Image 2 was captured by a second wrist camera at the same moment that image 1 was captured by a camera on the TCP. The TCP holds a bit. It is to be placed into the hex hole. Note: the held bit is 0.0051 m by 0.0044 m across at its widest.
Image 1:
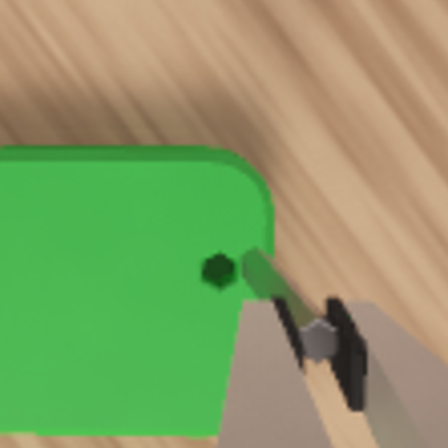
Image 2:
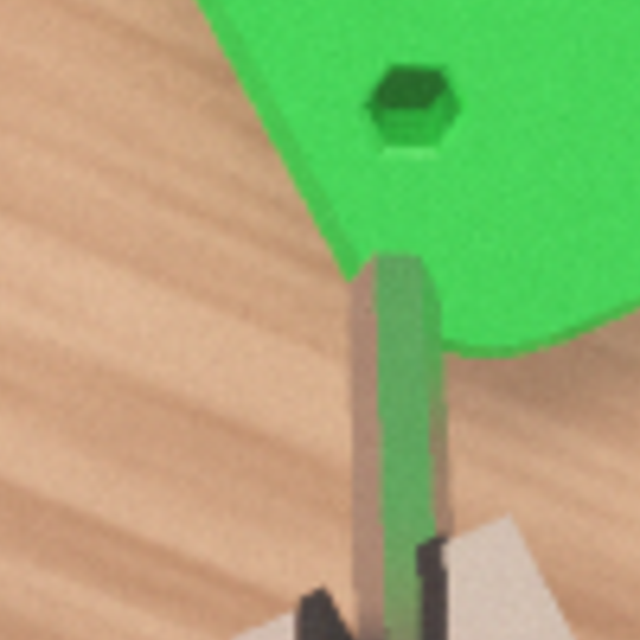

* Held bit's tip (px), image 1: (254, 263)
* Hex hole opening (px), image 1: (219, 270)
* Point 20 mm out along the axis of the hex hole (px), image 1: (231, 298)
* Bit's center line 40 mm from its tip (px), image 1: (308, 329)
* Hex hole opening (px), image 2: (413, 111)
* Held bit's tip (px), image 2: (393, 286)
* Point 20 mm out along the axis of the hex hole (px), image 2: (435, 257)
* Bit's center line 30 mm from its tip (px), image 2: (404, 558)
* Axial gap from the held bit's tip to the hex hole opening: 13 mm
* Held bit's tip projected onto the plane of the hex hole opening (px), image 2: (381, 189)
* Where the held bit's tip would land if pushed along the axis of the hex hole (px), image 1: (244, 247)
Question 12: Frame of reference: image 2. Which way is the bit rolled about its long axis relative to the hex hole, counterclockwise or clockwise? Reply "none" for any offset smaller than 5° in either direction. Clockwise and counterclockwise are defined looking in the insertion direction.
none
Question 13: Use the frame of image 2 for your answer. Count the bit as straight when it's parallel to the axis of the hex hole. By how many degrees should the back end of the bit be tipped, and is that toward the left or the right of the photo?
2°, toward the right.
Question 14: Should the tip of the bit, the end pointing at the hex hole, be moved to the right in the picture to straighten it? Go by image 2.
No
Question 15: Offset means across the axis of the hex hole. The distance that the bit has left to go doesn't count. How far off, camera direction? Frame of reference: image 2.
5 mm too far from the camera.
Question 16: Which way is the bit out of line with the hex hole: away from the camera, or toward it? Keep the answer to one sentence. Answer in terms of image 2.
It is out of line away from the camera.
